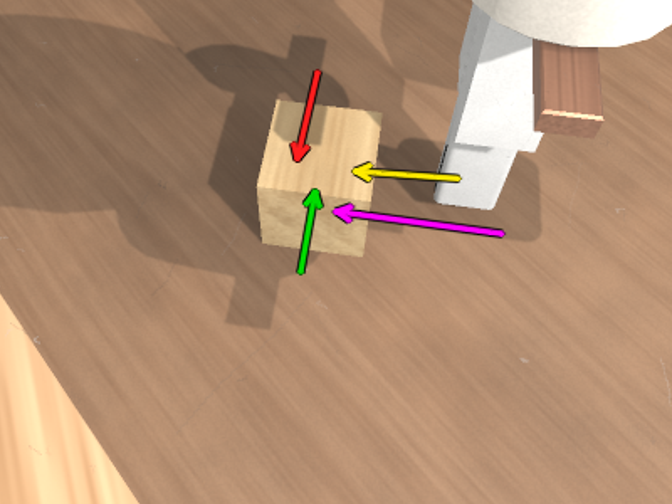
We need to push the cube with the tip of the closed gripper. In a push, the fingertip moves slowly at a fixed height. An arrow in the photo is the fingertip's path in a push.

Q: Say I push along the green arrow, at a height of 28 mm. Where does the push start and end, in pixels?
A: From [300, 271] to [315, 191]

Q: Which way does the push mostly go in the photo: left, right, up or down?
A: up

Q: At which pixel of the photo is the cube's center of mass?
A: [320, 179]

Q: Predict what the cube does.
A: It slides along with almost no turn.
